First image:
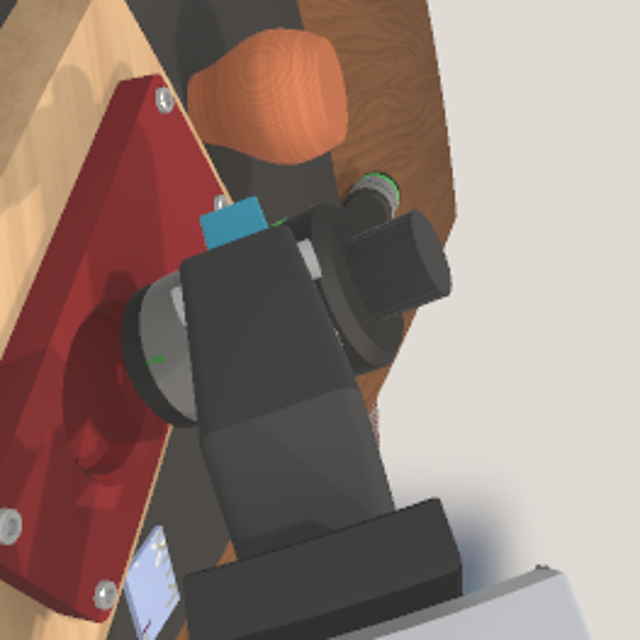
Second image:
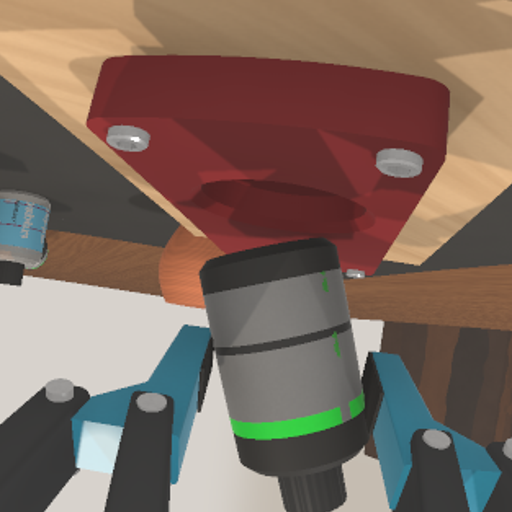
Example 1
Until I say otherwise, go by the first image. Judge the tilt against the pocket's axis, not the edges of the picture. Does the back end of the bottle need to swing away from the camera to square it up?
Yes
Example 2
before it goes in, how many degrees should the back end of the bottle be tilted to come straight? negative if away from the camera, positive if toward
-12°
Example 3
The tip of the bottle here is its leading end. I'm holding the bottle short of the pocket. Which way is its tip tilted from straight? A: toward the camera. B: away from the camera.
B
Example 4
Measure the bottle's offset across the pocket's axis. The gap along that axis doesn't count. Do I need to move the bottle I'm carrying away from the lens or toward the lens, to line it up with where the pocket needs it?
I need to move it toward the lens.
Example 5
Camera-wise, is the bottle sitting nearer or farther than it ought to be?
farther
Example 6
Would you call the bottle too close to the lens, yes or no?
No
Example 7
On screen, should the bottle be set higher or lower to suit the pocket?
lower
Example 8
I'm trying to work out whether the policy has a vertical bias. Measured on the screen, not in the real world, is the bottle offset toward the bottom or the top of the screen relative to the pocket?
Top
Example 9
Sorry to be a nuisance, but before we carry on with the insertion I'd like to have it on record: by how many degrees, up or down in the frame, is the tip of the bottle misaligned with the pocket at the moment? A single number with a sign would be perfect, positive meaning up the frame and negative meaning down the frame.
-17°
